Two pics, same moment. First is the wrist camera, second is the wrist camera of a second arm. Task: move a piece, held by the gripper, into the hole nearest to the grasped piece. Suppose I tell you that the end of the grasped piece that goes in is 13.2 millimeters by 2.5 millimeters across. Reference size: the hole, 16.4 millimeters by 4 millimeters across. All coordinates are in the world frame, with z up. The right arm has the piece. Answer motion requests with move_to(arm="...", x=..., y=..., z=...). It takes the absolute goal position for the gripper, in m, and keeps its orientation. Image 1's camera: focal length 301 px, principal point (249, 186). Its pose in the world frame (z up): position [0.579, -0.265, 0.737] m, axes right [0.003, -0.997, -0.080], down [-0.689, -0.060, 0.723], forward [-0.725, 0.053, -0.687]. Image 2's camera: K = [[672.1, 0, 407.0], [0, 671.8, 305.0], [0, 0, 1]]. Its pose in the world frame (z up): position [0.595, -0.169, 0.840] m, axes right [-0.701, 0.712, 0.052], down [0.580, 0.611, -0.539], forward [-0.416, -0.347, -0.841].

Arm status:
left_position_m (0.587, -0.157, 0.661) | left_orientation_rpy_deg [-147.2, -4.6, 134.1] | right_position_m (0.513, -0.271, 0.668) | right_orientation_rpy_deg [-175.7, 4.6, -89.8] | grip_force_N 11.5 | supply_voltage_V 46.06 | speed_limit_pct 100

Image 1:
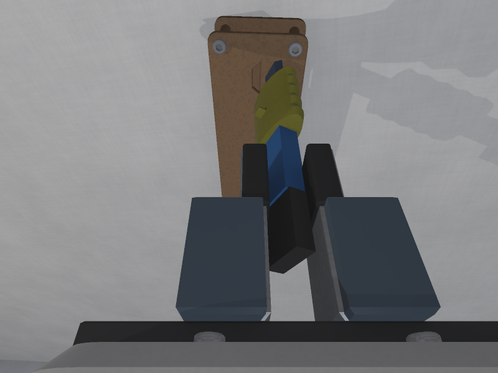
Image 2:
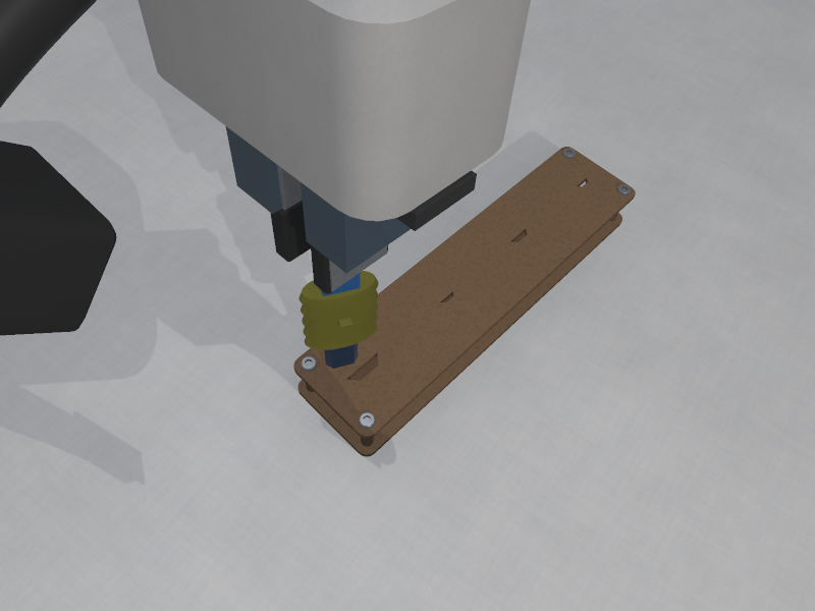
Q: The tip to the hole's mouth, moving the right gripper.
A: move_to(arm="right", x=0.508, y=-0.264, z=0.666)
